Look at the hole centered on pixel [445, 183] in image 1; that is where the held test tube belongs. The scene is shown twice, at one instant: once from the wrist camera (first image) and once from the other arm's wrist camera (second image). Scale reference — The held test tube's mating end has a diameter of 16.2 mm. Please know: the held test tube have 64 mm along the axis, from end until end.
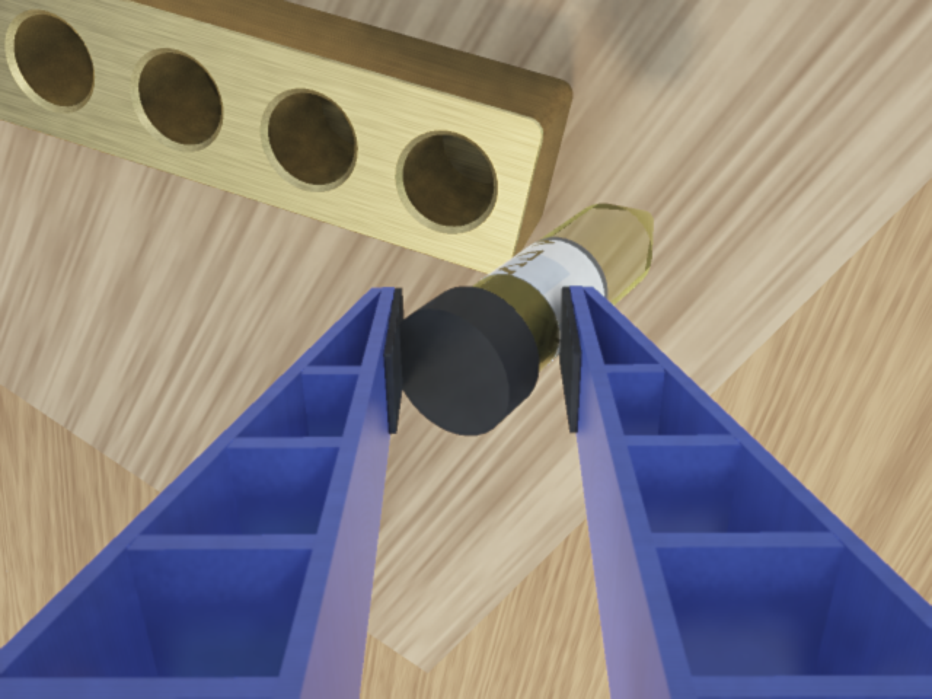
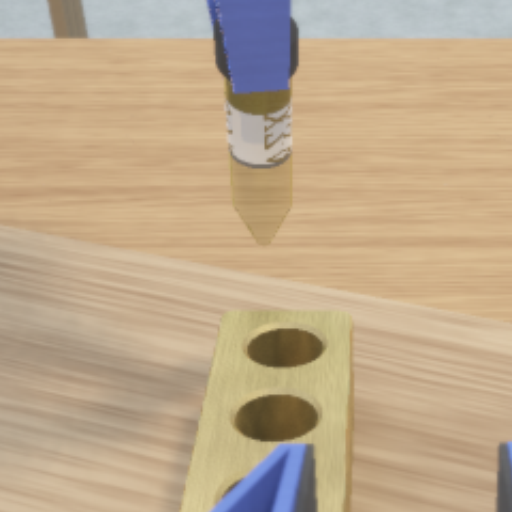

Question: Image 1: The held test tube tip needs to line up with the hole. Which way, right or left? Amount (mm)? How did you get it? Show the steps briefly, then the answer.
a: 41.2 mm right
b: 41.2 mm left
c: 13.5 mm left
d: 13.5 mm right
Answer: Tip at (643, 220), hole at (445, 183)
Gap along the axis ≈ 8.4 mm
Pushed straight in, it lands at (649, 204)
Its miss has a component of 204.4 px right
Scale that way ≈ 4.96 px/mm
Offset = 204.4 / 4.96 = 41.2 mm
=> b
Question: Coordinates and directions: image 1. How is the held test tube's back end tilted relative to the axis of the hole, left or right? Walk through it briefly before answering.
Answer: Tip at (643, 220)
50 mm back along its center line: (503, 330)
If it were straight, that would be at (598, 349)
The difference has a component of 98.7 px left
At about 6.81 px/mm, that's 98.7 / 6.81 = 14.5 mm
Its back end leans asin(14.5 / 50) = 17° that way, so its tip points right
=> left
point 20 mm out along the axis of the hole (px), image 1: (413, 219)
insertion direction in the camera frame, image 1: [0.28, -0.49, 0.83]
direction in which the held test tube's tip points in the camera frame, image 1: [0.55, -0.43, 0.72]
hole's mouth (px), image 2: (284, 344)
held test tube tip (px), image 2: (263, 240)
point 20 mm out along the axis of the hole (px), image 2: (279, 274)
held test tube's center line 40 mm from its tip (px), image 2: (259, 119)
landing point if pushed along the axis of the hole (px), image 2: (266, 267)
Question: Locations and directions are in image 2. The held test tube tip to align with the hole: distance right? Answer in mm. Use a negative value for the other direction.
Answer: 3.5
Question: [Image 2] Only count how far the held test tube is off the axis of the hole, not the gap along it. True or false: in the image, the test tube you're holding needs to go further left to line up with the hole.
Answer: False
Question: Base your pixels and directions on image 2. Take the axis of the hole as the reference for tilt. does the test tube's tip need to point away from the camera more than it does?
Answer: no
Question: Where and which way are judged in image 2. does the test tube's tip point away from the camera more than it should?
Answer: yes
